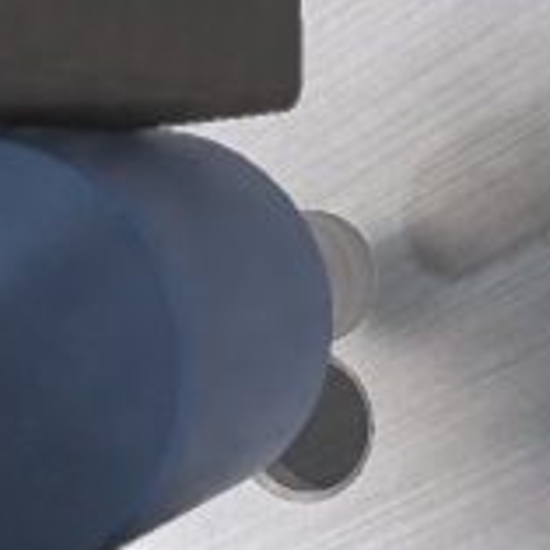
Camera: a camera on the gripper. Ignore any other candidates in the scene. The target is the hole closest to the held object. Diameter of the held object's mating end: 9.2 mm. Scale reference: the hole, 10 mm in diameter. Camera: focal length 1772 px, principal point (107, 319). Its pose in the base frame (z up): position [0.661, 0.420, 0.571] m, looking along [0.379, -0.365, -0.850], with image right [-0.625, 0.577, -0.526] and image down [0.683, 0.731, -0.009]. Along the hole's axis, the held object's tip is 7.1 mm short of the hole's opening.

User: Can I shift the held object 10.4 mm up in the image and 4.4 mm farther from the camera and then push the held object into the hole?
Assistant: Not yet. That move goes the wrong way. Tilt the held object's tail end 6° up in the image and 8° farther from the camera, pivoting on its tip. Move the held object 10.4 mm down in the image and 4.4 mm farther from the camera. Then guide it straight in.
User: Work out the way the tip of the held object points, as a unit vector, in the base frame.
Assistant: [0.03, -0.17, -0.98]
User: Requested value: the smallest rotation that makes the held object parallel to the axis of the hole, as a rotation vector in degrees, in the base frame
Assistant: [10, 2, 0]
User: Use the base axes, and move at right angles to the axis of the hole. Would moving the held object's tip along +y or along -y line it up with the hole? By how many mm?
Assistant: +y, 4.9 mm
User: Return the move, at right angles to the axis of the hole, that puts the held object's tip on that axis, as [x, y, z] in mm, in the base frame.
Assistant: [10.2, 4.9, 0.0]
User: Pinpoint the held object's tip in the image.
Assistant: (311, 277)
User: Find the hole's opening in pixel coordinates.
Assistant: (301, 425)
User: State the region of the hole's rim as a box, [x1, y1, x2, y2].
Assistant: [240, 357, 364, 493]
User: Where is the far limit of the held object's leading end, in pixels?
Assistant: (248, 280)
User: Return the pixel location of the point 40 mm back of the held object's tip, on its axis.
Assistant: (66, 338)
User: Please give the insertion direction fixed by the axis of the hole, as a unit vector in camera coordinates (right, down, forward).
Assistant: [0.53, 0.01, 0.85]
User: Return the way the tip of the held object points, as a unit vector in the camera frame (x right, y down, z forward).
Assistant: [0.40, -0.09, 0.91]
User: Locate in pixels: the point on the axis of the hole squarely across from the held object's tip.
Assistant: (257, 429)
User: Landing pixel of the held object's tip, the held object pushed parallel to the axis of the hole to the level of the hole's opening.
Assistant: (353, 280)
